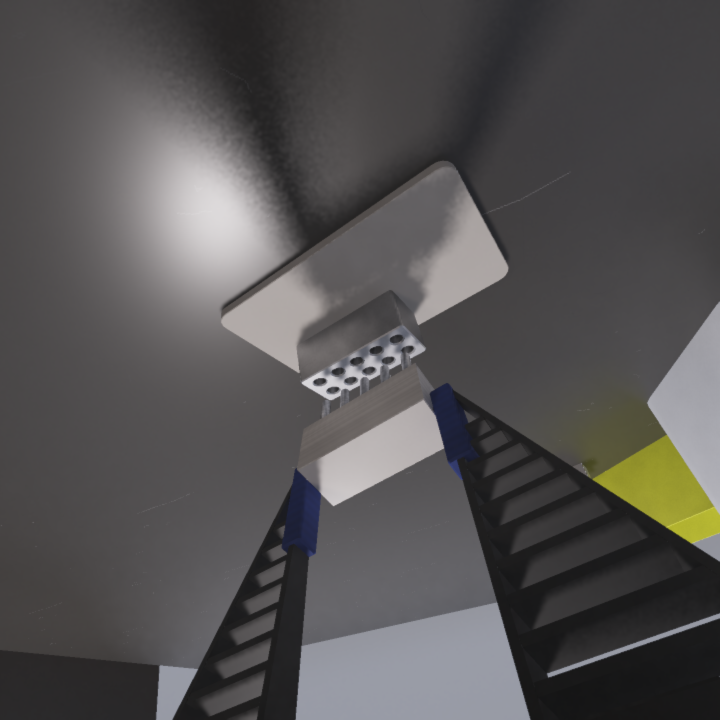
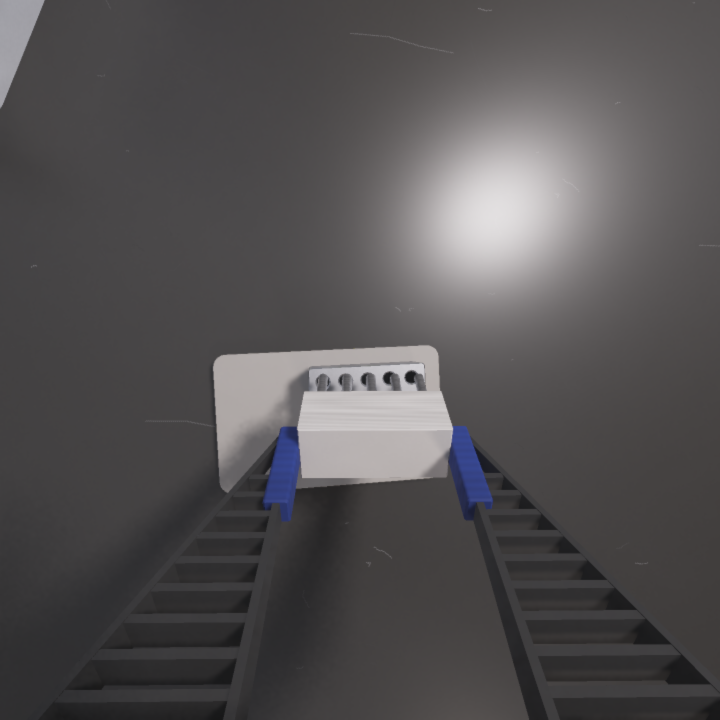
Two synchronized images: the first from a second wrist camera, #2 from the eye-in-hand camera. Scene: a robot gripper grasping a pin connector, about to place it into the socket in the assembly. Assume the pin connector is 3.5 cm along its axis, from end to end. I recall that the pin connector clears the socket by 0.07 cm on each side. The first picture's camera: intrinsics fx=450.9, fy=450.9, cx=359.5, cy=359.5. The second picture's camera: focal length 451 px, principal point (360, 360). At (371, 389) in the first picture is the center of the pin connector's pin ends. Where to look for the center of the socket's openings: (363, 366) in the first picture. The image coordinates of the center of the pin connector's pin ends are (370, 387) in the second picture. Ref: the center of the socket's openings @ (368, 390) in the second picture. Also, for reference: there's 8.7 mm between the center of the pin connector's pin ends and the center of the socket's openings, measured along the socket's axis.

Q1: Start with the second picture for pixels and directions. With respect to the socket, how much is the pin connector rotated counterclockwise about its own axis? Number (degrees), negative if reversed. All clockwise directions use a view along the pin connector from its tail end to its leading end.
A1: -1.2
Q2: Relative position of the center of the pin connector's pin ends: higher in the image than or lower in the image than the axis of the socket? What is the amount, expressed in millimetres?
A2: 1.9 mm higher
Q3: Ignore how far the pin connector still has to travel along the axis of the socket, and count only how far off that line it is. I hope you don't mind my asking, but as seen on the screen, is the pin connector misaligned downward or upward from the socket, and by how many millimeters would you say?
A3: Upward, 1.9 mm
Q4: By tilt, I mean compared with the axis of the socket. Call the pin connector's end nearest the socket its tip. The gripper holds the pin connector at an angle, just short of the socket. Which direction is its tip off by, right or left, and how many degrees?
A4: Right, 4.9 degrees
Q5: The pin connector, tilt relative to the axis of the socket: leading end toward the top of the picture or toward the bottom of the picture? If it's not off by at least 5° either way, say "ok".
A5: Up
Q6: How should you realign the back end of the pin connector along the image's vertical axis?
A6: Tilt it up
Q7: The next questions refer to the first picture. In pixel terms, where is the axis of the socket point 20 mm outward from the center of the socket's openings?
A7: (374, 416)
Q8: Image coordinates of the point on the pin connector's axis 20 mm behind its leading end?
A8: (373, 424)
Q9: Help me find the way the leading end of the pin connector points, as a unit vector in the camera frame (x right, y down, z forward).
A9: [-0.01, -0.47, 0.88]
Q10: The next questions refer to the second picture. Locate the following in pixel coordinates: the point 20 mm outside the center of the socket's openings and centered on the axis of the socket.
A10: (376, 397)
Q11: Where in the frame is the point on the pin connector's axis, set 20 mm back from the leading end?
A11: (372, 422)
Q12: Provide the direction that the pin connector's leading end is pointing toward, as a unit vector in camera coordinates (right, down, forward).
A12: [-0.01, -0.47, 0.88]
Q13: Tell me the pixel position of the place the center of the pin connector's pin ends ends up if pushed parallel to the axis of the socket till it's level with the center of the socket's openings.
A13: (367, 385)
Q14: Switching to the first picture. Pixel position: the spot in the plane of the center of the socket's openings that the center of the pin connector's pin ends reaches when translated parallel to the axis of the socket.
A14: (366, 368)
